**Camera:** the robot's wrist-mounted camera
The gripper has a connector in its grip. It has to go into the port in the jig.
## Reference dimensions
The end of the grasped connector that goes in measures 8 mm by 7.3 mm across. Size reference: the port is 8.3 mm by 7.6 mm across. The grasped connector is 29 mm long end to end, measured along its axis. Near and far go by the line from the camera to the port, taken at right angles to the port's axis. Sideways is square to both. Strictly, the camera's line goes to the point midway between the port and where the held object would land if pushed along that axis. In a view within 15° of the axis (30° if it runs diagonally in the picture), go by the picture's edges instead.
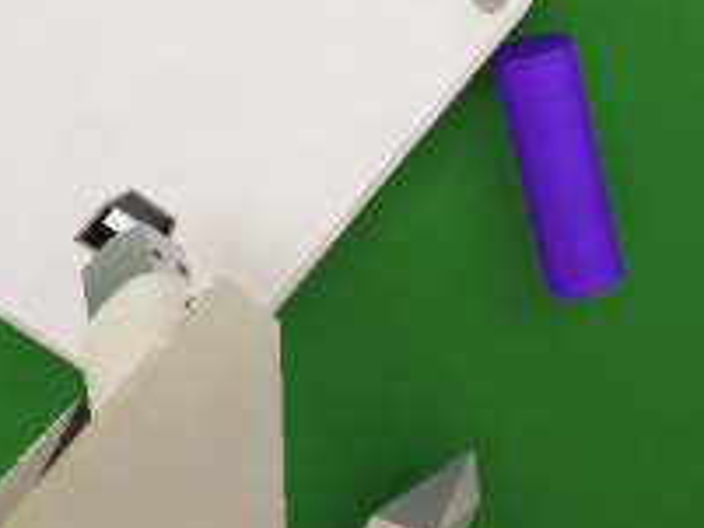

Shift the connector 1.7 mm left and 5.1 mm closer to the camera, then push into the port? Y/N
No. That move goes the wrong way. Swing the connector's tail end 17° left and 5° closer to the camera, pivoting on its tip. Turn it 5° counterclockwise, as seen from its tail end. Shift the connector 1.7 mm left and 5.1 mm farther from the camera. Then slide it straight in.
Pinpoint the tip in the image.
(136, 259)
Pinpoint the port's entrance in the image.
(130, 232)
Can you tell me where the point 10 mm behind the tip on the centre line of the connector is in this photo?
(149, 314)
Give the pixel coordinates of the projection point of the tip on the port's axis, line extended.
(102, 300)
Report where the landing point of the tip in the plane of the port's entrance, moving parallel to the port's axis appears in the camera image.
(160, 197)
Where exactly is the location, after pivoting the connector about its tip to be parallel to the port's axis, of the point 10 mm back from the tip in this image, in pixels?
(121, 300)
